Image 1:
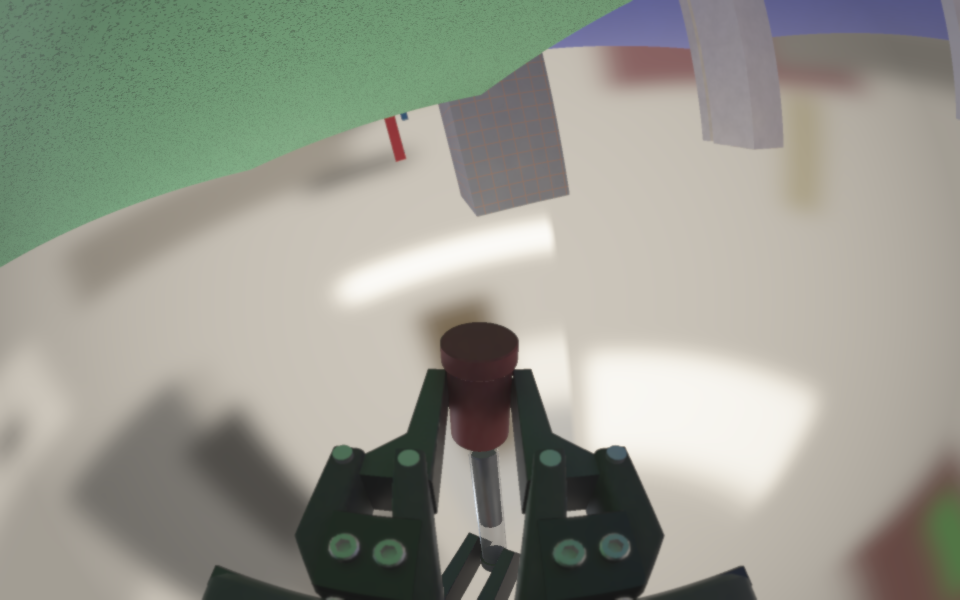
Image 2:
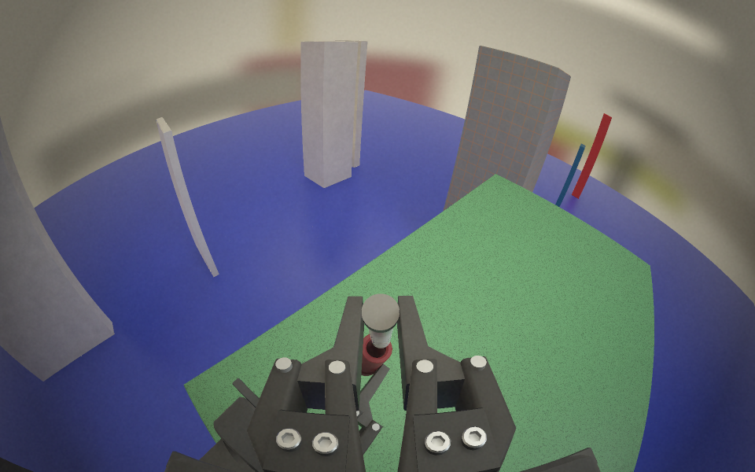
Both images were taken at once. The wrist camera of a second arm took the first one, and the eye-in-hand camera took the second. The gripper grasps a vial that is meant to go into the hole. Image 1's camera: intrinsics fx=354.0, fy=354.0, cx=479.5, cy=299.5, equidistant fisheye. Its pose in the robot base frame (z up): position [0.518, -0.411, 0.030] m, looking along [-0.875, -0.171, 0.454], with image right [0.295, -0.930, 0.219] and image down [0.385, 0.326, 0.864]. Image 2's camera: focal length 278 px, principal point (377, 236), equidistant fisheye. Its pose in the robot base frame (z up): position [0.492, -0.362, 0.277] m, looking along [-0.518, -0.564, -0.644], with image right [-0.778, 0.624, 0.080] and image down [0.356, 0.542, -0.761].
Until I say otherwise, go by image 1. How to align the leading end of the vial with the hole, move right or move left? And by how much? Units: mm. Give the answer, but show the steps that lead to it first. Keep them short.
Tip at (483, 450), hole at (479, 431)
Gap along the axis ≈ 11.9 mm
Pushed straight in, it lands at (483, 428)
Its miss has a component of 3.6 px right
Scale that way ≈ 2.88 px/mm
Offset = 3.6 / 2.88 = 1.2 mm
=> 1.2 mm left
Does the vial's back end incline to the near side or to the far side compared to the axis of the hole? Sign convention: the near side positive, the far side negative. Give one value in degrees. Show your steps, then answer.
Tip at (483, 450)
50 mm back along its center line: (493, 540)
If it were straight, that would be at (482, 518)
The difference has a component of 24.4 px to the near side
At about 1.81 px/mm, that's 24.4 / 1.81 = 13.5 mm
Its back end leans asin(13.5 / 50) = 16° that way, so its tip points to the far side
=> 16
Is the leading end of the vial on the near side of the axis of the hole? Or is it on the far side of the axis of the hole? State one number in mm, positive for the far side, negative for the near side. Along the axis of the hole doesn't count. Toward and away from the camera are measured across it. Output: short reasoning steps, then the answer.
Image 1: tip at (483, 450), hole at (479, 431)
Image 2: tip at (380, 339), hole at (376, 347)
Let g be the gap along the axis, d the offset away from image 1's camera, and s the offset to the right in image 1
s ≈ 1.2 mm
In image 1 it looks 7.4 mm out along the axis: 0.71 g - 0.71 d = 7.4
In image 2 it looks 5.5 mm out along the axis: 0.35 g + 0.94 d - 0.01 s = 5.5
Solving: g = 11.9 mm, d = 1.4 mm
=> 1.4
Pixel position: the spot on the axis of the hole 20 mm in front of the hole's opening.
(480, 467)
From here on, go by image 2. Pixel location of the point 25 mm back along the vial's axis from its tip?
(380, 331)
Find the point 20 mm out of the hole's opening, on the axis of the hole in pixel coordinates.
(384, 337)
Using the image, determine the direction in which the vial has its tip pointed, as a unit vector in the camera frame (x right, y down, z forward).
[0.01, 0.50, 0.87]
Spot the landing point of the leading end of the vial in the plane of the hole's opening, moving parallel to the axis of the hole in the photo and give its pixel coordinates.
(376, 344)
